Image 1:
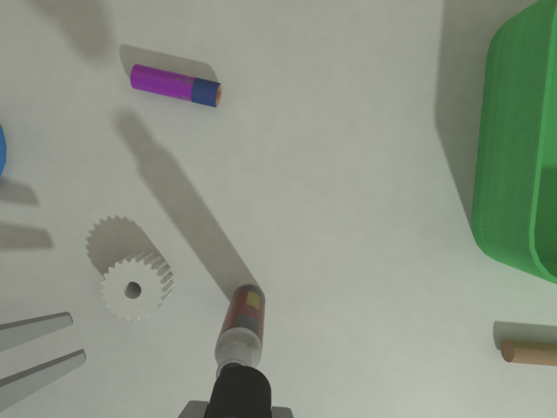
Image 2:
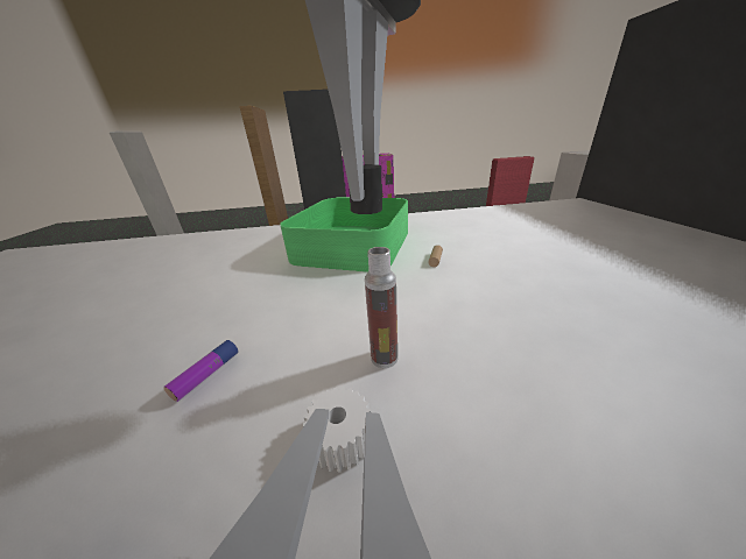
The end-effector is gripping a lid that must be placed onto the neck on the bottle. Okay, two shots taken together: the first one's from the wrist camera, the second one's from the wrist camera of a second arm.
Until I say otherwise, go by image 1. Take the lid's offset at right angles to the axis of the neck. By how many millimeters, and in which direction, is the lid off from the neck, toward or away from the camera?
8.6 mm toward the camera
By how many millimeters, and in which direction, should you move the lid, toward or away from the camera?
8.6 mm away from the camera
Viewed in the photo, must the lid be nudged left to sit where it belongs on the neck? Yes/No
Yes
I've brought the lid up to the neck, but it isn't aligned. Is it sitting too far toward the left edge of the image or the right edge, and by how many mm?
The right edge, 4.1 mm
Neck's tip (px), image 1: (233, 376)
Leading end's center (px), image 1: (242, 392)
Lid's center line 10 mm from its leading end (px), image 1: (239, 412)
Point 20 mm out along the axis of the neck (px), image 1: (227, 406)
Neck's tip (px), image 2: (378, 250)
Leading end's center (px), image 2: (366, 210)
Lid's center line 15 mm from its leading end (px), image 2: (365, 184)
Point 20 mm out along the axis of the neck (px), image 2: (377, 219)
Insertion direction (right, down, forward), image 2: [0.05, 0.88, 0.47]
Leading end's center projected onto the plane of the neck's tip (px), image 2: (369, 247)
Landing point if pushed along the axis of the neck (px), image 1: (247, 357)
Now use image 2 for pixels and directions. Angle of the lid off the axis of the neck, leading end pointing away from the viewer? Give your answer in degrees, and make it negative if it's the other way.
+1
